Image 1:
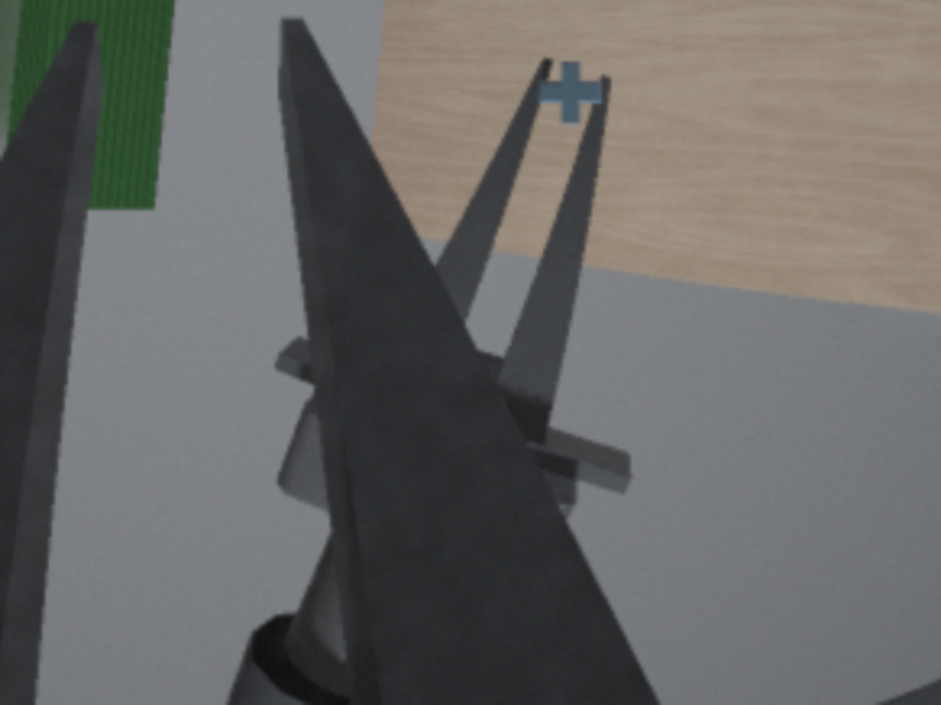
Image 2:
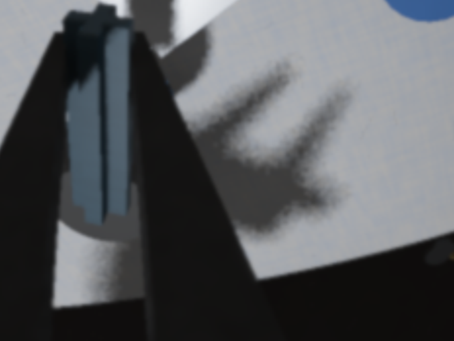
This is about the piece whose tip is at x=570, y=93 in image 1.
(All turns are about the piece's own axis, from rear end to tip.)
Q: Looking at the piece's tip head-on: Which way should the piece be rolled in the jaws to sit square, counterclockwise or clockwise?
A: Clockwise
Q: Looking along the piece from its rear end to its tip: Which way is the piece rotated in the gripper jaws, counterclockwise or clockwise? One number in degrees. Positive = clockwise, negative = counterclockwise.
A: 17.1
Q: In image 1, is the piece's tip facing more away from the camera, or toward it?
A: Toward
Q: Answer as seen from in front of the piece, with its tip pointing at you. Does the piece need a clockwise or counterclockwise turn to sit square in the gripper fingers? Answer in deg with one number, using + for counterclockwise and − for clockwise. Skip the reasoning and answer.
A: -17.1
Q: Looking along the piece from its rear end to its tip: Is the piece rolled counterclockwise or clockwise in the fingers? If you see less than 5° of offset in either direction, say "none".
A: Clockwise
